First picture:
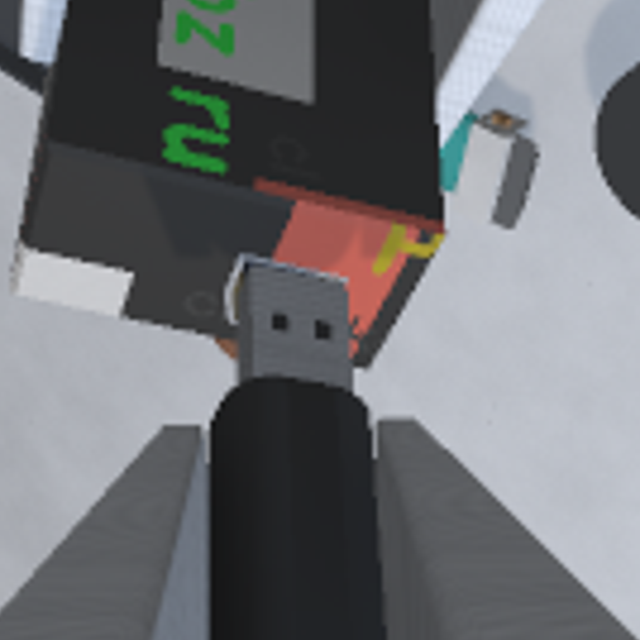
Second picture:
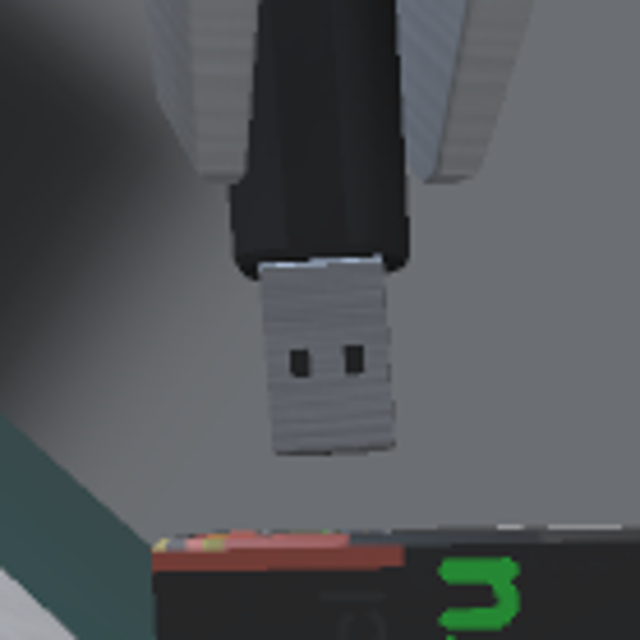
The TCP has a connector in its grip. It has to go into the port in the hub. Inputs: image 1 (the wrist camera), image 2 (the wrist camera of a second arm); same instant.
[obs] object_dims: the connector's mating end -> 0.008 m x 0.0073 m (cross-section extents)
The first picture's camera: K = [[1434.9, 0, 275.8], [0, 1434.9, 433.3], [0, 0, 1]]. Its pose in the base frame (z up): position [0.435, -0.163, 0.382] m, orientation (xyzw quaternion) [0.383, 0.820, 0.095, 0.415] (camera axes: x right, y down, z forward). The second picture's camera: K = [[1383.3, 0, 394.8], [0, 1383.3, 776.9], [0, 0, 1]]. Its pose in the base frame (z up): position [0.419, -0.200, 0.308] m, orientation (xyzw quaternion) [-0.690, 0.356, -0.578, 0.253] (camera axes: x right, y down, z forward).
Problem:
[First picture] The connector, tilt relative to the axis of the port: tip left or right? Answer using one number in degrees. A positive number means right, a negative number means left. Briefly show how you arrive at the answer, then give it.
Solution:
Tip at (285, 300)
30 mm back along its center line: (295, 628)
If it were straight, that would be at (277, 627)
The difference has a component of 18.3 px right
At about 14.53 px/mm, that's 18.3 / 14.53 = 1.3 mm
Its tail end leans asin(1.3 / 30) = 2° that way, so its tip points left
Answer: -2

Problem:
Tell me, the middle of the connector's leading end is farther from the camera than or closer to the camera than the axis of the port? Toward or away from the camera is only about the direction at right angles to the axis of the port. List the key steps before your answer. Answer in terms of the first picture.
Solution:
The first picture: tip at (285, 300), port at (279, 299)
The second picture: tip at (336, 453), port at (326, 532)
Let g be the gap along the axis, d the offset away from the first picture's camera, and s the offset to the right in the first picture
s ≈ 0.5 mm
In the first picture it looks 0.1 mm out along the axis: 0.74 g + 0.67 d = 0.1
In the second picture it looks 5.4 mm out along the axis: 1.0 g + 0.02 d - 0.01 s = 5.4
Solving: g = 5.5 mm, d = -6.0 mm
Answer: closer

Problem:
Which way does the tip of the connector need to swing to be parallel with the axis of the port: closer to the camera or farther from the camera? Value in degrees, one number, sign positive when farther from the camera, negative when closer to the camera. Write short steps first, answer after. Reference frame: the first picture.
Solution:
If it were straight, the connector would be seen about 48° from end-on
It's seen about 49° from end-on
Its tail end leans 49 - 48 = 1° farther from the camera, so its tip points closer to the camera
Answer: 1

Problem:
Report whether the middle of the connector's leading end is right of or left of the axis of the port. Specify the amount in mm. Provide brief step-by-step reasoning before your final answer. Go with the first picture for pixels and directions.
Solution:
Tip at (285, 300), port at (279, 299)
Gap along the axis ≈ 5.5 mm
Pushed straight in, it lands at (286, 251)
Its miss has a component of 5.3 px right
Scale that way ≈ 11.75 px/mm
Offset = 5.3 / 11.75 = 0.5 mm
Answer: right, 0.5 mm
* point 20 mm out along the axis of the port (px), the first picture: (274, 489)
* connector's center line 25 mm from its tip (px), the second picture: (309, 57)
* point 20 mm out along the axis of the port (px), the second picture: (317, 244)
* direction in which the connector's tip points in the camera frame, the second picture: [0.06, 0.98, 0.20]
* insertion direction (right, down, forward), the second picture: [0.02, 0.98, 0.20]
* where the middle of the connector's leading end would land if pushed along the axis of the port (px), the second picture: (339, 534)
